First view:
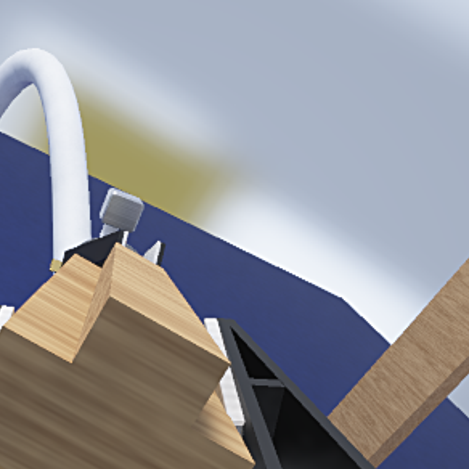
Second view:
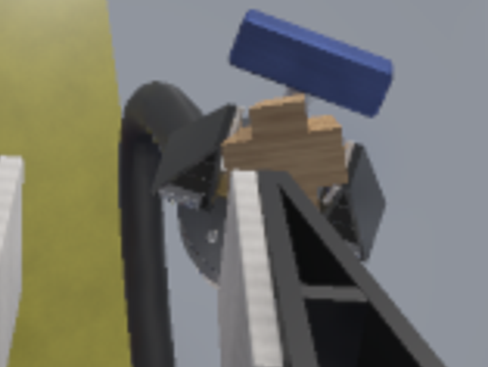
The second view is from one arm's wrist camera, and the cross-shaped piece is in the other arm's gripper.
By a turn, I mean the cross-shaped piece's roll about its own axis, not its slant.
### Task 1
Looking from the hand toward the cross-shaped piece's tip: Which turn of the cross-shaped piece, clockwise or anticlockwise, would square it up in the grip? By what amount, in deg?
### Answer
26° anticlockwise
